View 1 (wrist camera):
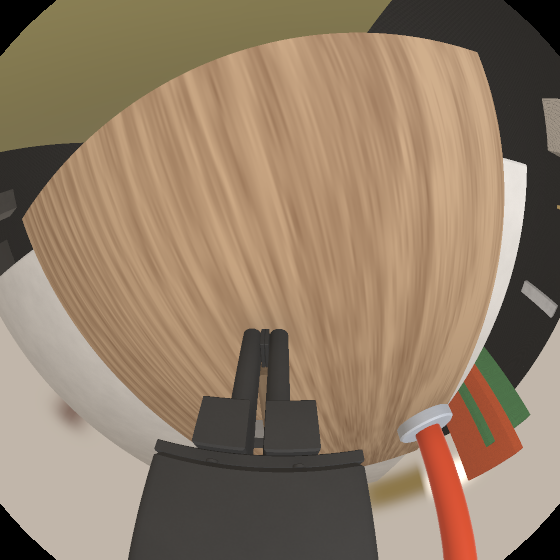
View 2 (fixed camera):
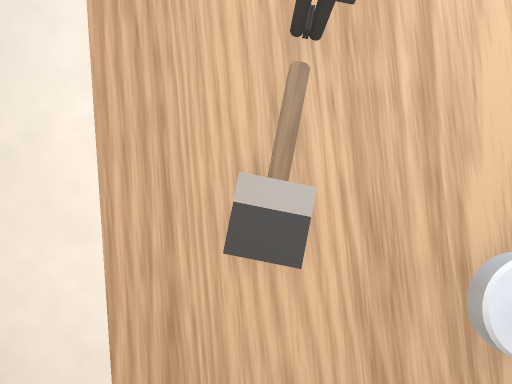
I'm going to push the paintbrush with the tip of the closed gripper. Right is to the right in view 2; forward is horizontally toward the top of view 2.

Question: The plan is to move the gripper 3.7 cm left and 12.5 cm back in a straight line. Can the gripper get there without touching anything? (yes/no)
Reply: no
